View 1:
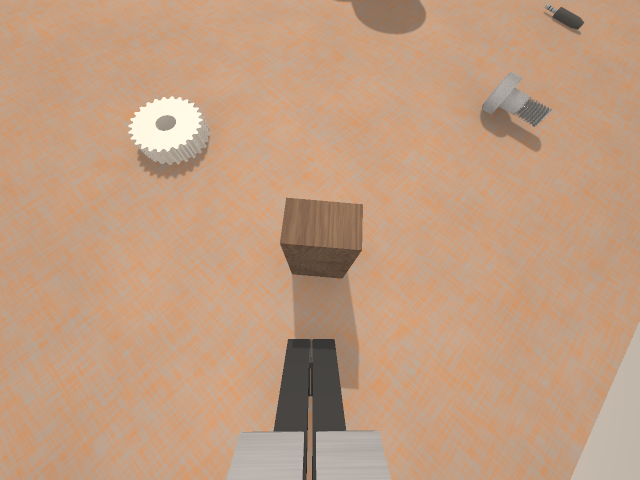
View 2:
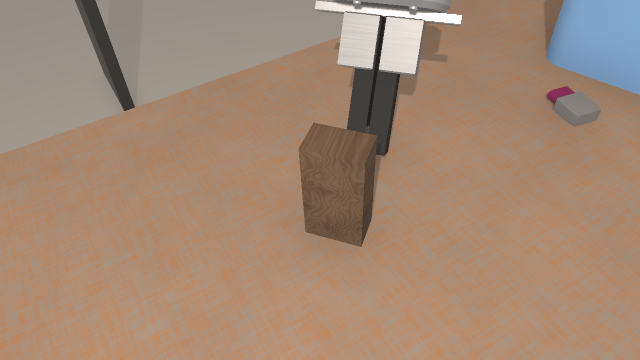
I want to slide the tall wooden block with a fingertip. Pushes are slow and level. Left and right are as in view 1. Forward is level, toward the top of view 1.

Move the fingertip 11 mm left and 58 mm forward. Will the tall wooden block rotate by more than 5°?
Yes
